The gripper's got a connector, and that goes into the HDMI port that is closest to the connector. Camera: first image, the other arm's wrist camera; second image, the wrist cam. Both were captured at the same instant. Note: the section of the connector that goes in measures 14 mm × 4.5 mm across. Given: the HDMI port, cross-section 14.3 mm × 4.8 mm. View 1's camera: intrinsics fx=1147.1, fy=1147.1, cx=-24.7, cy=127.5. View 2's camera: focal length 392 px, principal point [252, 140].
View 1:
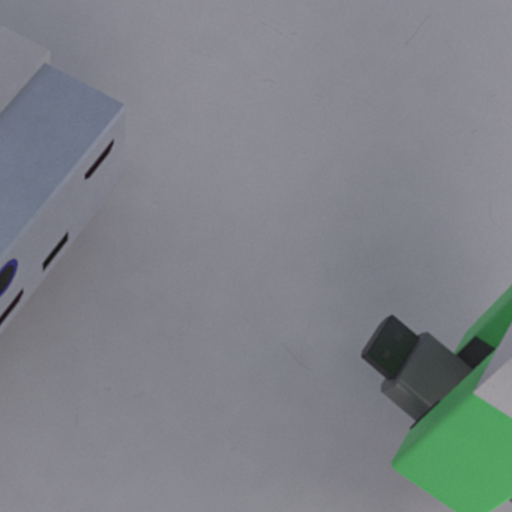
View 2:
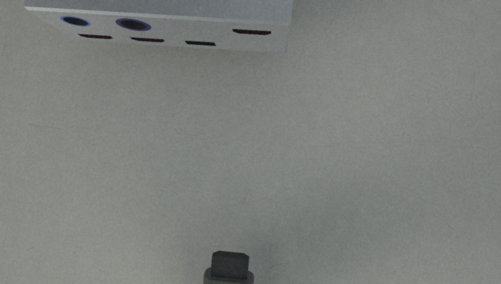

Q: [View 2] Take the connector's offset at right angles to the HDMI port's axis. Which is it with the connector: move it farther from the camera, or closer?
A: Move it closer to the camera, 8 mm.
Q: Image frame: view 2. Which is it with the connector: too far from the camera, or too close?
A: Too far from the camera, 8 mm.
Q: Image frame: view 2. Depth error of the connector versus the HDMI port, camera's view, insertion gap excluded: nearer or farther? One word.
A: farther
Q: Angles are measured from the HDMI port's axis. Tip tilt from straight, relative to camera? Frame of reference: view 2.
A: 21° toward the camera.
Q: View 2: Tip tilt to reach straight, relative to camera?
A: 21° away from the camera.
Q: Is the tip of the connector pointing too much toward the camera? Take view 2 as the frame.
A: Yes
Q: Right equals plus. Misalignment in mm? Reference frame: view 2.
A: -1 mm
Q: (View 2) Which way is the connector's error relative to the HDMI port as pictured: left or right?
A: Left
